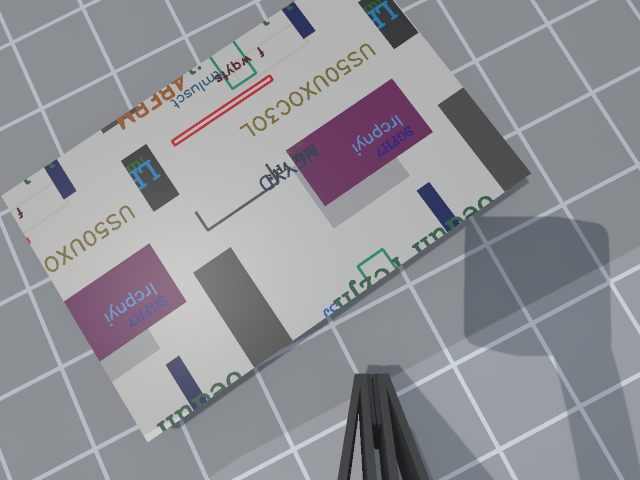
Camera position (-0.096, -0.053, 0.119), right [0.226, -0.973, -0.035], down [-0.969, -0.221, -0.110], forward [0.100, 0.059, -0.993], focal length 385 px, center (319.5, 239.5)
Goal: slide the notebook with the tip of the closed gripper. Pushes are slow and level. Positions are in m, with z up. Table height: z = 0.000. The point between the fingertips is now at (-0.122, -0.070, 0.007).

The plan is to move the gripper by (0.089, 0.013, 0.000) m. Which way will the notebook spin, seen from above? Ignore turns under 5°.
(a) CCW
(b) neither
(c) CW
a

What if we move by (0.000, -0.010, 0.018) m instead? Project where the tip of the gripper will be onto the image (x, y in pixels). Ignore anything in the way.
(420, 418)

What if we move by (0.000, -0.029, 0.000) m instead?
(473, 412)

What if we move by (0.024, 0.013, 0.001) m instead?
(343, 293)

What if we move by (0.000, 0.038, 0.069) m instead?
(90, 472)
